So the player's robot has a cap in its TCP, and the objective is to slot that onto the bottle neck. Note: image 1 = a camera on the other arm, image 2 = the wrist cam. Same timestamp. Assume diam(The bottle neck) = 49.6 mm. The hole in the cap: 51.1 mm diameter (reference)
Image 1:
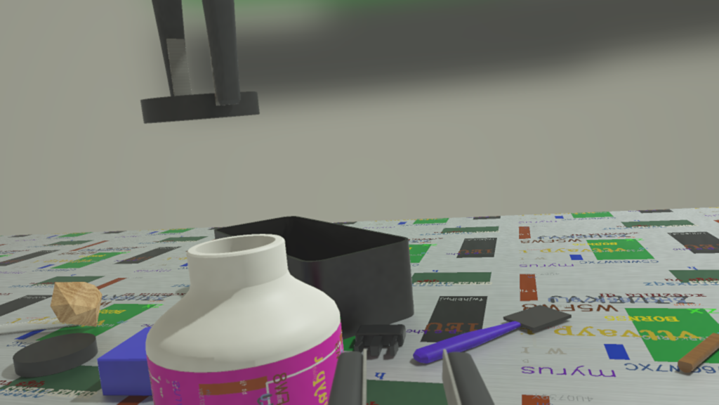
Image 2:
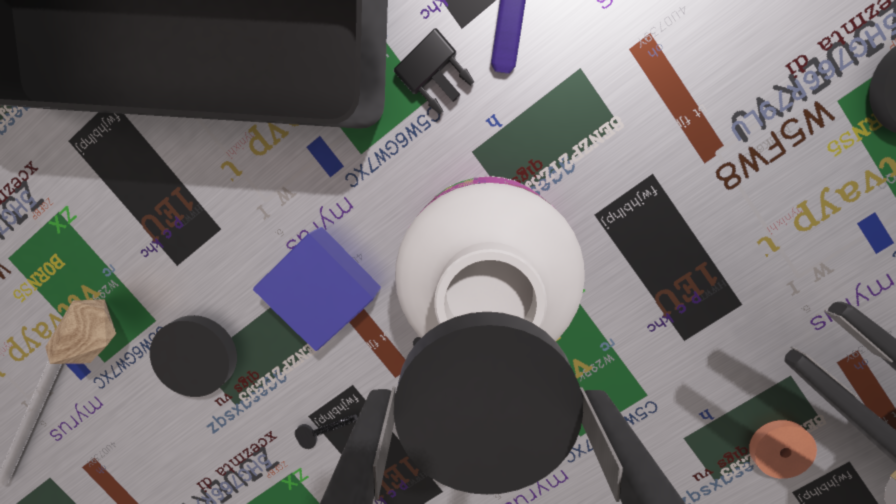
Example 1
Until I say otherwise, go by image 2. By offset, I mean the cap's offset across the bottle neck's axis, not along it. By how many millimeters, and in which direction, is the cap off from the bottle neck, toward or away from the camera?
7.7 mm away from the camera
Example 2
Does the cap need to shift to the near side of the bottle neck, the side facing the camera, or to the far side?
near
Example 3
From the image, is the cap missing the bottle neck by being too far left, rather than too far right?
Yes
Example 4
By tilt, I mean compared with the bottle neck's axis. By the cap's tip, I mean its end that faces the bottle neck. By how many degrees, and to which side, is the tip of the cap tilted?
3° to the left
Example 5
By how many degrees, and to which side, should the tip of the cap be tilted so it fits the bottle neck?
3° to the right
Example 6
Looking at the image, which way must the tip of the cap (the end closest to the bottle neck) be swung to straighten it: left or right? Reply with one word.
right
